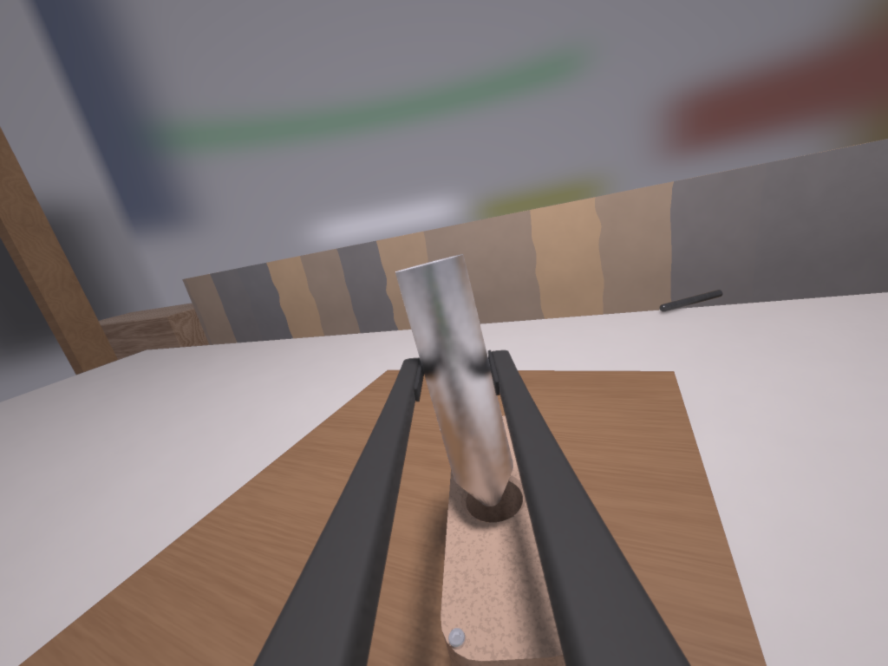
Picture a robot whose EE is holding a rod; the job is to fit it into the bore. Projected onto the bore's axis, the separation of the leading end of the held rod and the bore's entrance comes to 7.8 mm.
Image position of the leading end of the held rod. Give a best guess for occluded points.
[491, 499]
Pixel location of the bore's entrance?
[493, 495]
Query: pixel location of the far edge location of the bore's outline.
[489, 476]
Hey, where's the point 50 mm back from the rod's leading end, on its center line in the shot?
[461, 385]
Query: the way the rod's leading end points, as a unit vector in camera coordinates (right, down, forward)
[0.25, 0.94, 0.22]
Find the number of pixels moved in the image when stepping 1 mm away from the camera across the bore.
1.7
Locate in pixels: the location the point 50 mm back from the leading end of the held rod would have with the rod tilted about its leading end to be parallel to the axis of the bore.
[469, 387]
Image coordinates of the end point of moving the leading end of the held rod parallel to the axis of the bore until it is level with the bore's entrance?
[493, 515]
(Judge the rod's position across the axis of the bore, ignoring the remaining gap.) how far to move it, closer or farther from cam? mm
farther, 10.4 mm
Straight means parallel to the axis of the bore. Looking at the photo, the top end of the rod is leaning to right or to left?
left
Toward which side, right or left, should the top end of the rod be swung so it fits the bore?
right
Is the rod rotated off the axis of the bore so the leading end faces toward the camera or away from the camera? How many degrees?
Toward, 4°
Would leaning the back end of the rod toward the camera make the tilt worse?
No
